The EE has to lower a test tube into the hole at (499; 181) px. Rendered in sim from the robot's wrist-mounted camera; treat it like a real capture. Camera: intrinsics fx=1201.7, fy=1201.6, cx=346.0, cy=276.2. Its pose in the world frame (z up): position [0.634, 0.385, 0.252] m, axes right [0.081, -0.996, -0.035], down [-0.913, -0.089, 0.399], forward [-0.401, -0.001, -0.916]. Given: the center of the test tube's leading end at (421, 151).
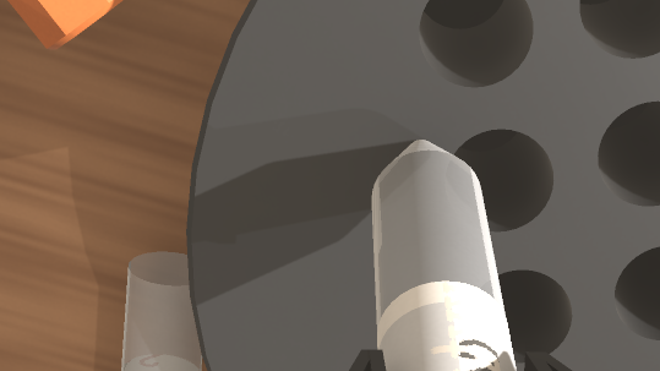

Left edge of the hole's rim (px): (445, 190)
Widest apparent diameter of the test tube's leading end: 26 px
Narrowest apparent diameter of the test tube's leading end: 23 px
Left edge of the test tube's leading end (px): (408, 153)
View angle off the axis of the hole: 20 deg
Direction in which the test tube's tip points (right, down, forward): [-0.01, -0.57, 0.82]
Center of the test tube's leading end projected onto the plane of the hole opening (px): (420, 150)

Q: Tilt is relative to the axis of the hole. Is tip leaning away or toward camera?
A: toward

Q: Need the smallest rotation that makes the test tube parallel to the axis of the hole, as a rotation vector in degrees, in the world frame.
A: [-3, 11, 0]

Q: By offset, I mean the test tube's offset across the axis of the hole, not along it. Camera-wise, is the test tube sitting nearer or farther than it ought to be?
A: nearer

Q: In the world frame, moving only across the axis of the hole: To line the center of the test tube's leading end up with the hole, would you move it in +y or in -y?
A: -y

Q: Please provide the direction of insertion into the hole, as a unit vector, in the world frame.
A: [0.00, 0.00, -1.00]
